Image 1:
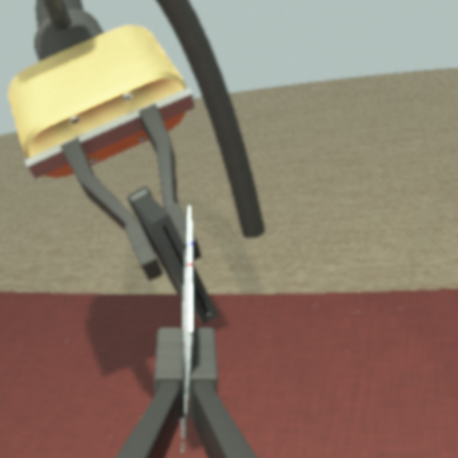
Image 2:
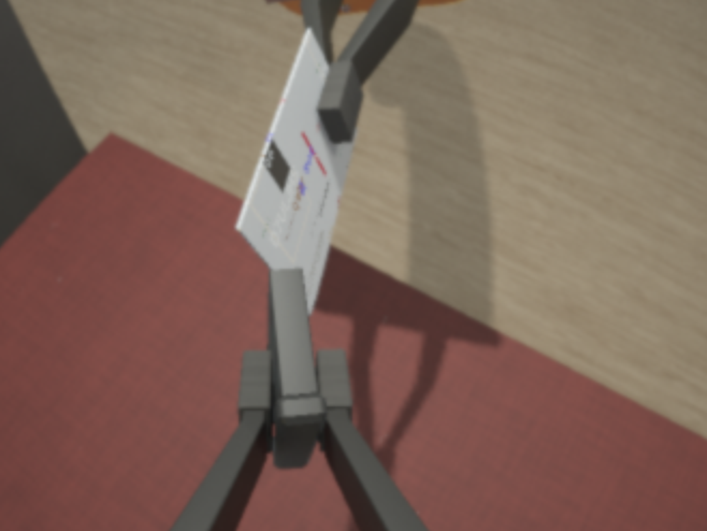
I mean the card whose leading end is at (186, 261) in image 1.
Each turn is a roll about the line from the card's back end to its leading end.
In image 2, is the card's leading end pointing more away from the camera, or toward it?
Toward
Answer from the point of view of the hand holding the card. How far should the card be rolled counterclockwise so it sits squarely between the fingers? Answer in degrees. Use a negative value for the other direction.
3
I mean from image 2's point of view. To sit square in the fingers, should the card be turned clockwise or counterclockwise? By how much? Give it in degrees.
3 degrees clockwise
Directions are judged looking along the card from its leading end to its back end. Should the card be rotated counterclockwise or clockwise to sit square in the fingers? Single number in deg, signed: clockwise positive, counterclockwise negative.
3
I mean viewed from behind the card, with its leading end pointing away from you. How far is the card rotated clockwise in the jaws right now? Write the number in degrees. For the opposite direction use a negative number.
3
